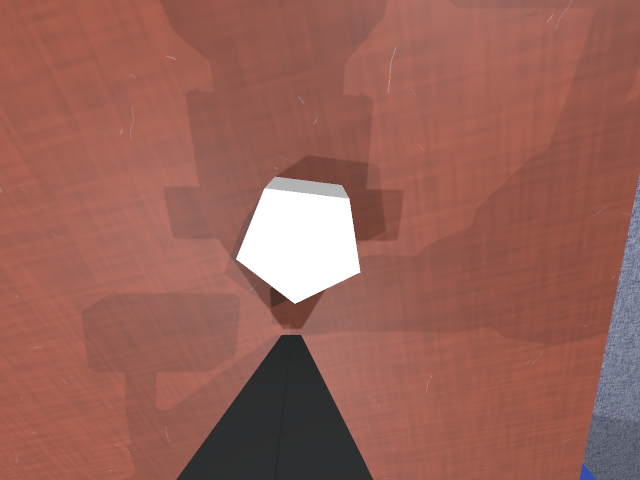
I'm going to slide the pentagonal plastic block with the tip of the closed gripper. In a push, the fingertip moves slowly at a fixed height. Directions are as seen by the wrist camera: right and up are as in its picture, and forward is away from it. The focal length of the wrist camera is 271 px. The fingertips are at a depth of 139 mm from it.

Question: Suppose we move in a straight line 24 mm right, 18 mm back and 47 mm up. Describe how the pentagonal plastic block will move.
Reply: It slides, and turns counterclockwise by about 20° (seen from above).

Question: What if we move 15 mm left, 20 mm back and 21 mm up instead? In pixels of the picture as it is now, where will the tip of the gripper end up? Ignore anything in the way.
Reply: (252, 308)

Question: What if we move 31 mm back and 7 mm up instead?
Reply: (283, 350)
